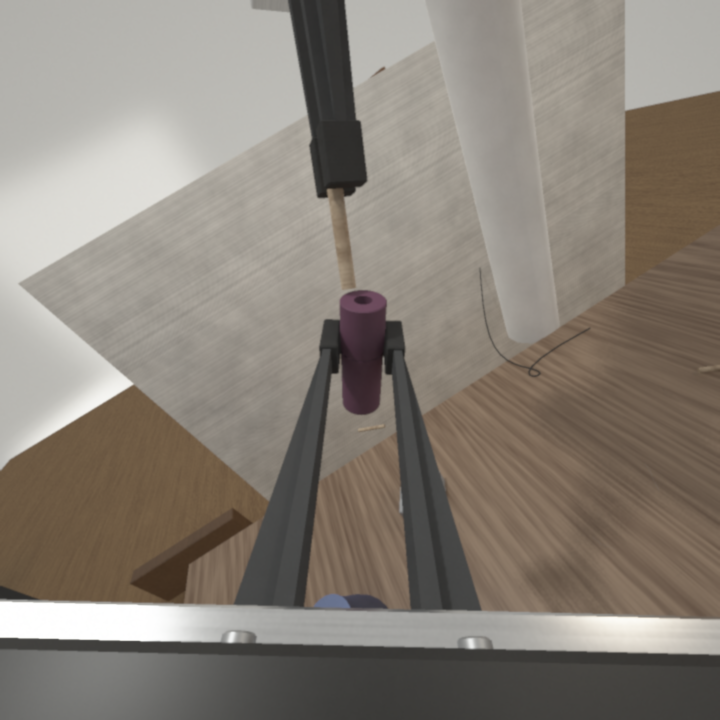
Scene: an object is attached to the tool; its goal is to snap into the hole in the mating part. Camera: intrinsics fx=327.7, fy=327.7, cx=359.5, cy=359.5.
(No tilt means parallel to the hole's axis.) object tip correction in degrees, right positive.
-8
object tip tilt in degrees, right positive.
8
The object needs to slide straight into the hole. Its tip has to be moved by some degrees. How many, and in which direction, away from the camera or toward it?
23 degrees, away from the camera.
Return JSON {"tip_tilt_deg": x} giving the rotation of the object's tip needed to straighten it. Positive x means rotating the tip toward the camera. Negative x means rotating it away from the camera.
{"tip_tilt_deg": -23}
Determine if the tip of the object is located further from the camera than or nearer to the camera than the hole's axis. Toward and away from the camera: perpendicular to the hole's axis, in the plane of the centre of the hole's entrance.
Further
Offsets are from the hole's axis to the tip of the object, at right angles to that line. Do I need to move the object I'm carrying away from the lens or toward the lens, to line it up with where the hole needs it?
I need to move it toward the lens.
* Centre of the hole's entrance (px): (363, 300)
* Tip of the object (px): (348, 288)
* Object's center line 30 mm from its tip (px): (336, 198)
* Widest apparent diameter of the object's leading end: 15 px
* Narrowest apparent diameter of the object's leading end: 1 px
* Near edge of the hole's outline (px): (363, 304)
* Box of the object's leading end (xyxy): [341, 287, 356, 289]
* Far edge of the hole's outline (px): (363, 295)
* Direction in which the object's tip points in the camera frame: [0.13, 0.96, 0.26]
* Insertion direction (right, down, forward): [-0.01, 0.79, 0.61]
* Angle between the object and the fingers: 0°
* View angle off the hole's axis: 63°
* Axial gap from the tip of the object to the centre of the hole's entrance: 1.6 mm
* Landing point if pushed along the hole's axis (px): (349, 293)
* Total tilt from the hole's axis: 24°
